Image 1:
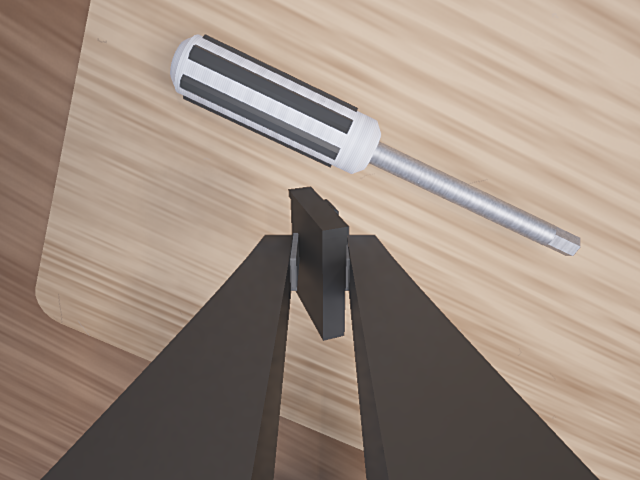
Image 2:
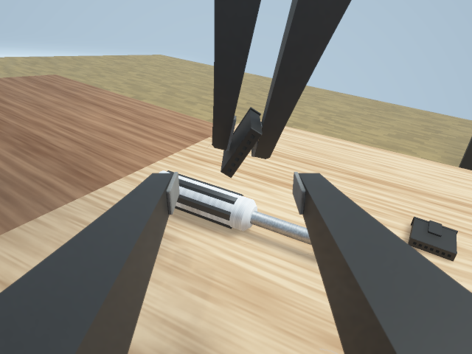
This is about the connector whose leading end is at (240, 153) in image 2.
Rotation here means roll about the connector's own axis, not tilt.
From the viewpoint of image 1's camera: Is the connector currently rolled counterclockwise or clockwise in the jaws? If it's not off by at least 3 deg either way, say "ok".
Counterclockwise
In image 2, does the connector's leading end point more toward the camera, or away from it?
Toward
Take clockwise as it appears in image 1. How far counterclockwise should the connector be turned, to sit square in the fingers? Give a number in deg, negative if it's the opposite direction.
-19.6
